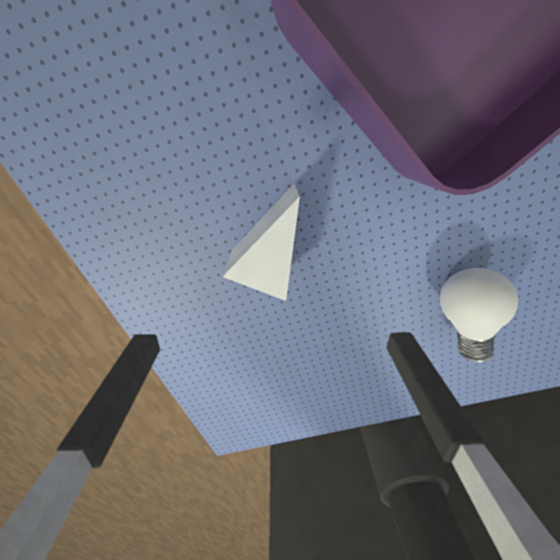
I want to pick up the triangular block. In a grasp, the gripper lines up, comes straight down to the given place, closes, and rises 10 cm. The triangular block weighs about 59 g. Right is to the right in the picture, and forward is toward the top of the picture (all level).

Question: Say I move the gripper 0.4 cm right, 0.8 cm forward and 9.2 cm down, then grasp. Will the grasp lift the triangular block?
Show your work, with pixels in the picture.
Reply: Open fingertips: (213, 239) and (345, 239)
Their height above the table: 2.7 cm
Way in: clear.
The fingers overlap it by 1.8 cm from their tips.
Width at the pads: 2.7 cm
Once gripped, the pads press on it about 20° from head-on.
Weight: about 59 g
Center of mass: (268, 248), 0.8 cm horizontally from the middle of where it's gripped
The pads can hold that.
Answer: Yes.
